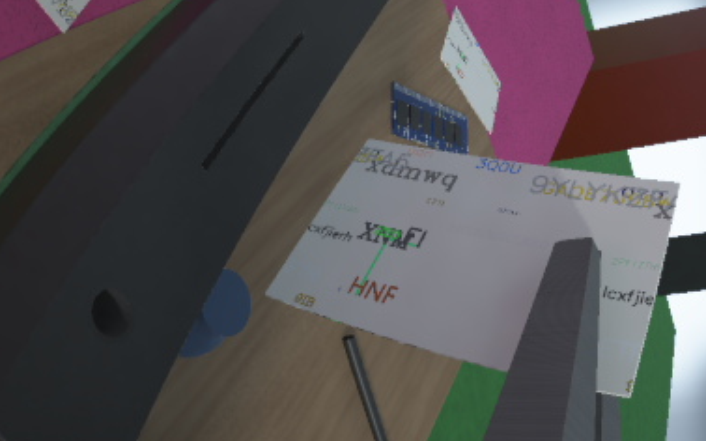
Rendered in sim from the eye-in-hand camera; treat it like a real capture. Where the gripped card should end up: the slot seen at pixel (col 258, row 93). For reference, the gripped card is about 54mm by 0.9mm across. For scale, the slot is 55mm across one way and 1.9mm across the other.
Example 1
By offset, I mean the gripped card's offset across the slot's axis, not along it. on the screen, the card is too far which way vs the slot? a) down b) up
a
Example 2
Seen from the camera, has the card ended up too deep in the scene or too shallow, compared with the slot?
Too deep
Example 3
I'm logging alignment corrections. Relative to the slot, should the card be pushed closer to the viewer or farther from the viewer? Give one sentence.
It should be pushed closer to the viewer.
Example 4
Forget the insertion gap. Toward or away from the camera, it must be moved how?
Toward the camera
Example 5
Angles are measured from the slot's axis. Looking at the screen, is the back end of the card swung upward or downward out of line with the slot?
downward
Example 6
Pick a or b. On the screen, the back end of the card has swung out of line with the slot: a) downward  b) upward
a
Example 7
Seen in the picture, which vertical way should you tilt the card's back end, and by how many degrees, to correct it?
Up, 15°
